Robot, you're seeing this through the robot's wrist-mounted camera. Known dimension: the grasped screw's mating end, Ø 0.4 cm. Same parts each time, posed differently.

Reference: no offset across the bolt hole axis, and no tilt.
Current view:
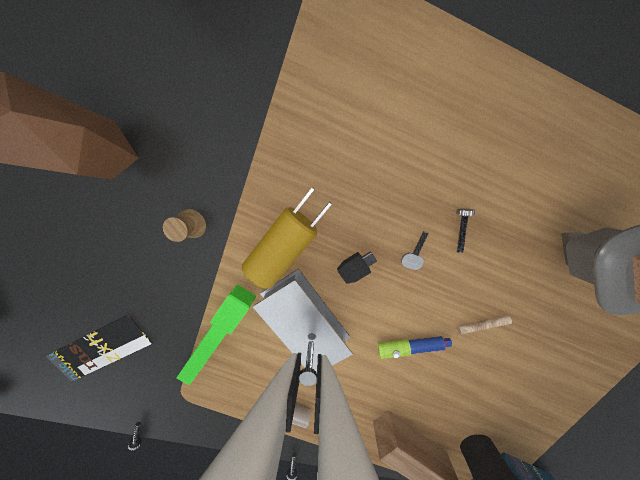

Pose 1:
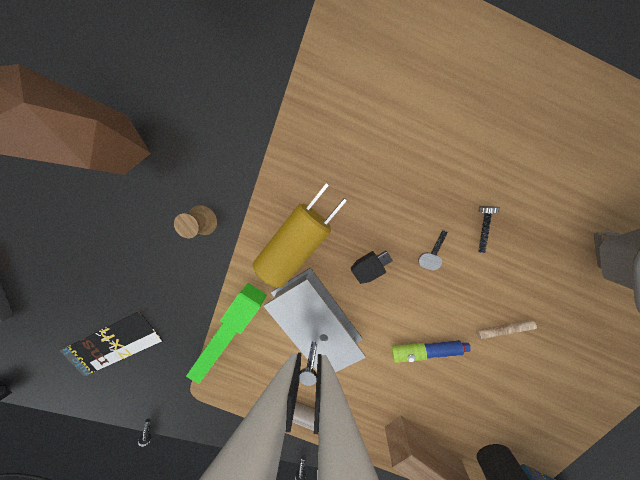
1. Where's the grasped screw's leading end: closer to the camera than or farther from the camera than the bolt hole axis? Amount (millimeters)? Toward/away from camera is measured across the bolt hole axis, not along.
farther, 3.0 mm
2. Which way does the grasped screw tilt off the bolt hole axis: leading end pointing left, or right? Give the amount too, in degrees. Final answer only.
right, 2.6 deg
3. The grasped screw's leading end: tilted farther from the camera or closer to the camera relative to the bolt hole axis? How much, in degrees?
closer, 0.3 deg
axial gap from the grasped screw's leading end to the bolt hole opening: 2.0 mm

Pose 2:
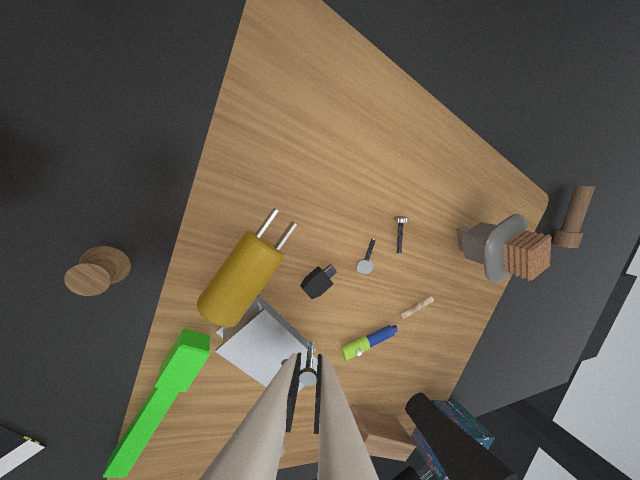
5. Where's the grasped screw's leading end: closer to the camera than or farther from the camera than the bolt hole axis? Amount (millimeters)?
closer, 4.6 mm
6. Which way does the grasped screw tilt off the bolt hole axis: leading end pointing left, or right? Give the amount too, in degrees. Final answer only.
right, 23.0 deg
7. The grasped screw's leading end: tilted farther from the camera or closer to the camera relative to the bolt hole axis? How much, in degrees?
farther, 7.9 deg
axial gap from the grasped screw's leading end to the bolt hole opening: 0.9 mm

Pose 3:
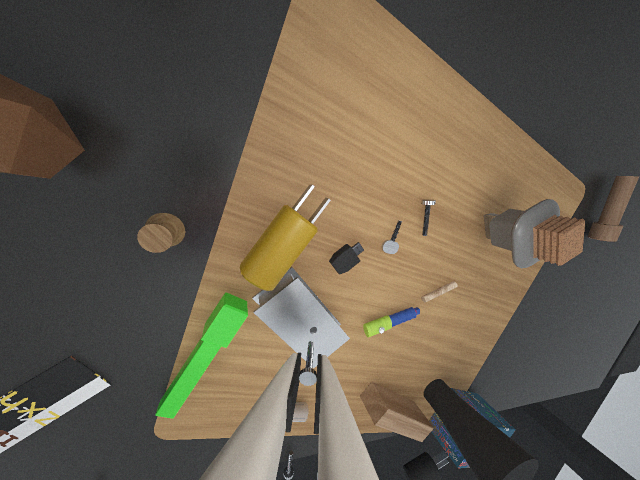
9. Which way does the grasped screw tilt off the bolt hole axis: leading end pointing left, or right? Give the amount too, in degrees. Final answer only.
right, 18.2 deg
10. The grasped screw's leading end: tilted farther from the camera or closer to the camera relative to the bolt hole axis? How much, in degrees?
farther, 7.5 deg
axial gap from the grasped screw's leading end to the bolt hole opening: 9.7 mm

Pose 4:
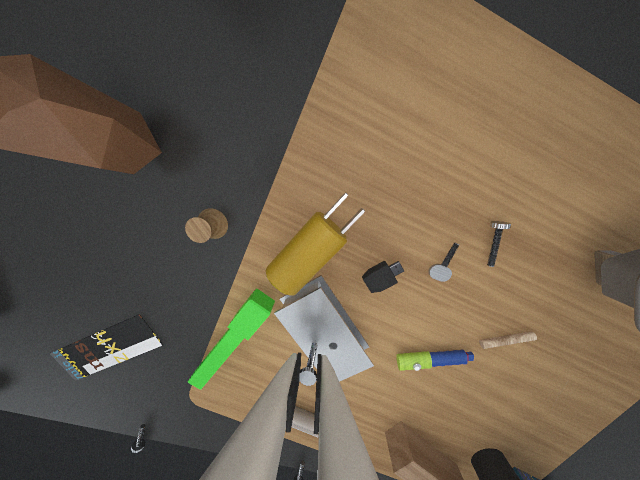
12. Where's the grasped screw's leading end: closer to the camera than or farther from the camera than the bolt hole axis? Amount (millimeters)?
closer, 1.4 mm
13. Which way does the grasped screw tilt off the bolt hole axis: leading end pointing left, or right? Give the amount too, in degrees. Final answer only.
right, 5.2 deg
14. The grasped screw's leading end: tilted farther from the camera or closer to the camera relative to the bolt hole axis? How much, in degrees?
farther, 2.8 deg
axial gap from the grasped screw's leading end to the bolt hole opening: 0.3 mm

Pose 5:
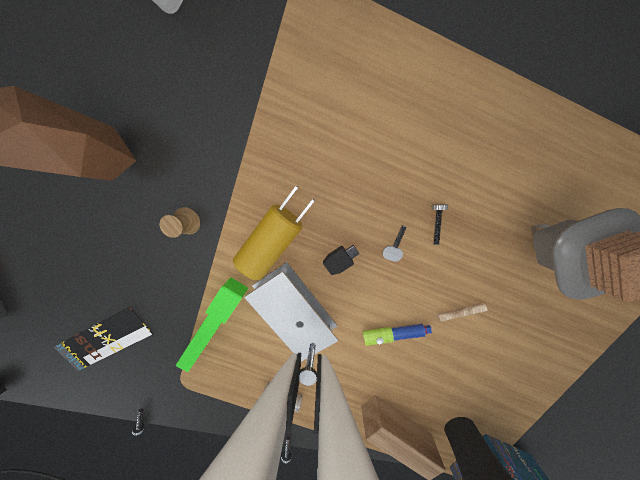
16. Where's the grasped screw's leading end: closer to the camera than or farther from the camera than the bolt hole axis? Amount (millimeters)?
farther, 0.3 mm
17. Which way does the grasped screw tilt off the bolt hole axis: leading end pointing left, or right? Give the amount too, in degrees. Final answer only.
right, 2.9 deg
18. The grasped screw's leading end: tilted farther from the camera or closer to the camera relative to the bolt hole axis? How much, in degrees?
farther, 4.4 deg
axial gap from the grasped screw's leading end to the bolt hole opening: 18.3 mm

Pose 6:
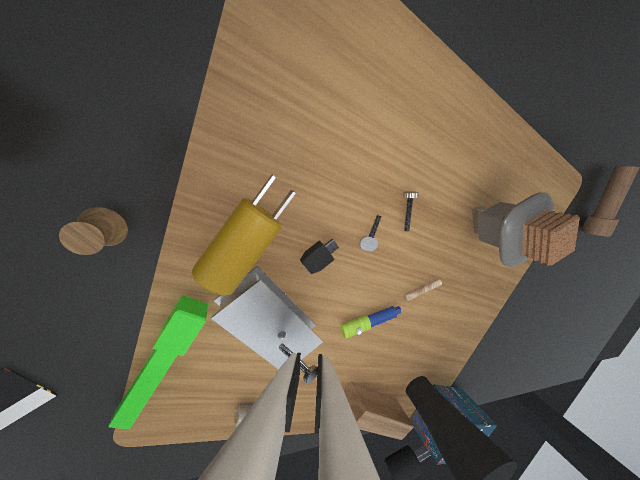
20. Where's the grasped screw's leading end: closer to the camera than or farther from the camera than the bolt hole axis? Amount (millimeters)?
farther, 2.8 mm
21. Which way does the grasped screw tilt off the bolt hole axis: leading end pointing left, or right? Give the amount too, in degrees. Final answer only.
left, 28.2 deg
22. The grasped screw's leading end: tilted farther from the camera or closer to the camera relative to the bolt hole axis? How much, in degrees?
closer, 11.0 deg
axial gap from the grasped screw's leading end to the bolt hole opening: 5.4 mm
